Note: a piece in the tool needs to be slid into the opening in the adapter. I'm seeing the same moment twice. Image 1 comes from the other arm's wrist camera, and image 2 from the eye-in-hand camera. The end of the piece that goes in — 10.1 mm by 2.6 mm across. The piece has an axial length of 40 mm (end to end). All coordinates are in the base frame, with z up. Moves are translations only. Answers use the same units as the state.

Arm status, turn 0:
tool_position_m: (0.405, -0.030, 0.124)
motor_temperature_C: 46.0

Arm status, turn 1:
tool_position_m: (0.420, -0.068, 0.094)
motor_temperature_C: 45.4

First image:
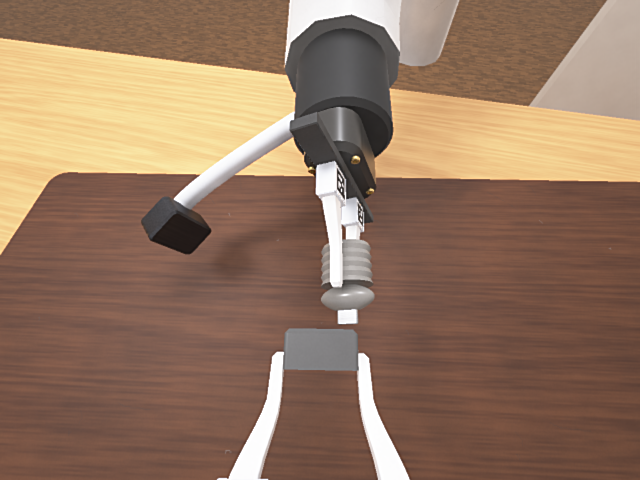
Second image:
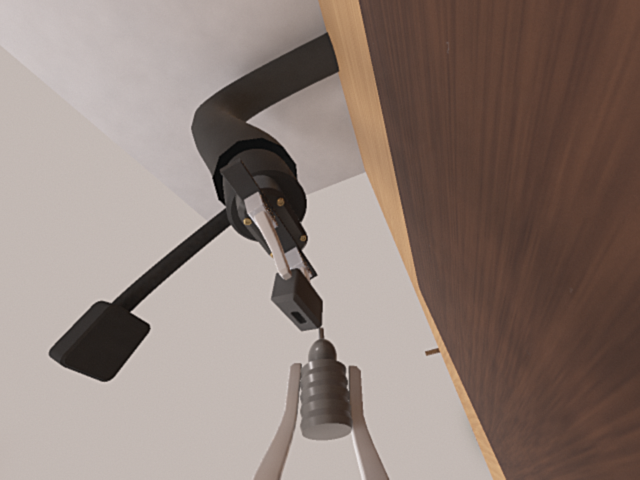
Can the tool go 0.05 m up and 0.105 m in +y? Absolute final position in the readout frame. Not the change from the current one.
(0.420, 0.037, 0.144)
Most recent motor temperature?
45.4 C
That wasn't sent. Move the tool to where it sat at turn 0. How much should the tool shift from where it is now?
(-0.015, 0.038, 0.030)
